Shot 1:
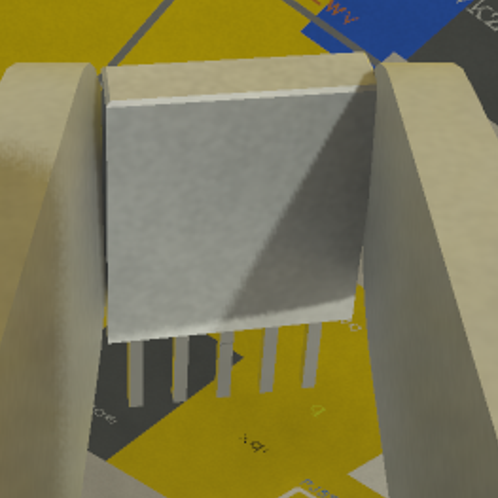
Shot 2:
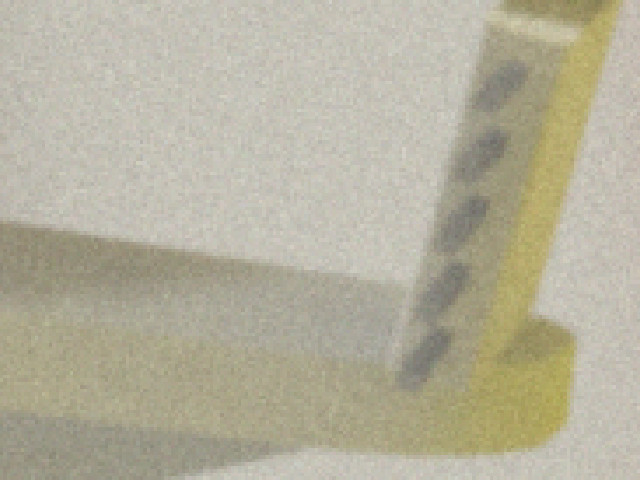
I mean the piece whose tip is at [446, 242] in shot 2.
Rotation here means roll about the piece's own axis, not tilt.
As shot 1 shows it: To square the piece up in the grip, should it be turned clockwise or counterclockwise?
clockwise

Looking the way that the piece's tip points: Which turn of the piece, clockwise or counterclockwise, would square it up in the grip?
clockwise
